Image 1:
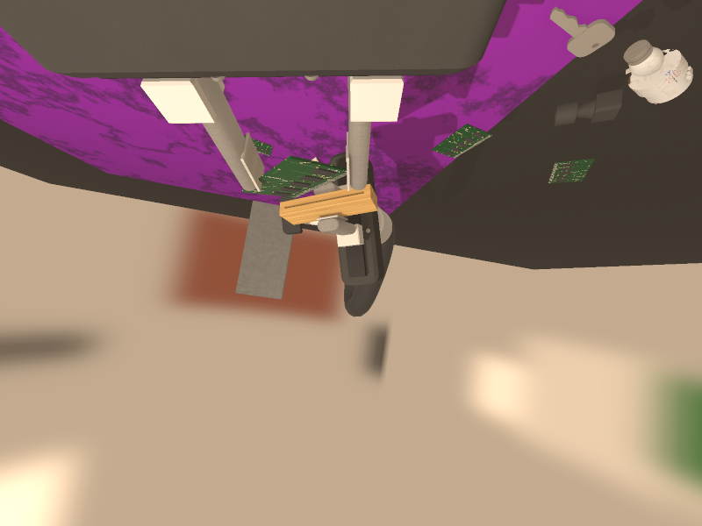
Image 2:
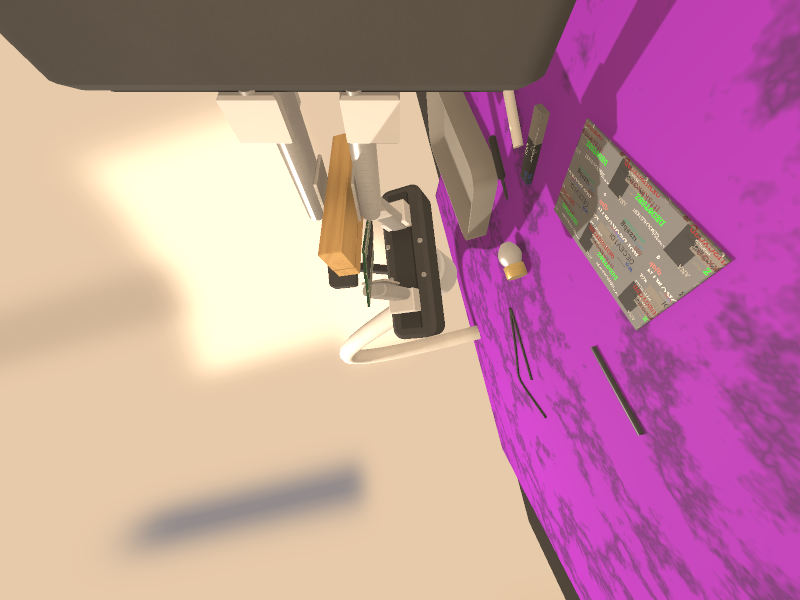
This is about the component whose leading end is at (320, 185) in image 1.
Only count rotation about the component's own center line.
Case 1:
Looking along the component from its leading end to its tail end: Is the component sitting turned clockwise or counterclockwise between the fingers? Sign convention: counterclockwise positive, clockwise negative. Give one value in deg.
-6
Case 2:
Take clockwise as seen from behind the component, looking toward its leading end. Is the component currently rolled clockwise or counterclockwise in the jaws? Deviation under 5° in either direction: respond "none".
counterclockwise
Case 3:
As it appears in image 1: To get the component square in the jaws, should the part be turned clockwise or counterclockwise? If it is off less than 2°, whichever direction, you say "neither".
clockwise
